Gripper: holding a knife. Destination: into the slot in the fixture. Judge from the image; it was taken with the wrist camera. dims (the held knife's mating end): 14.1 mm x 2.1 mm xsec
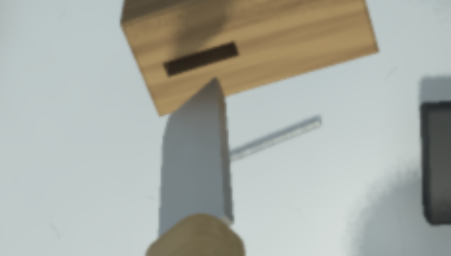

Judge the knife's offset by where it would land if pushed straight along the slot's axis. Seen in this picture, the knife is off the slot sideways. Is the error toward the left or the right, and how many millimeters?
Toward the left, 1.5 mm

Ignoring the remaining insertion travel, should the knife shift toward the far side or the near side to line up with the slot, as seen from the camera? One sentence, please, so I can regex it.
It should shift toward the near side.

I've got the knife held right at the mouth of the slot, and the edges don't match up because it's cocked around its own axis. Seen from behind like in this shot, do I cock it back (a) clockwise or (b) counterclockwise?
a

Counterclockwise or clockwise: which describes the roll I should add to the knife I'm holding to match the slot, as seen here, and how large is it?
Clockwise, 25°.
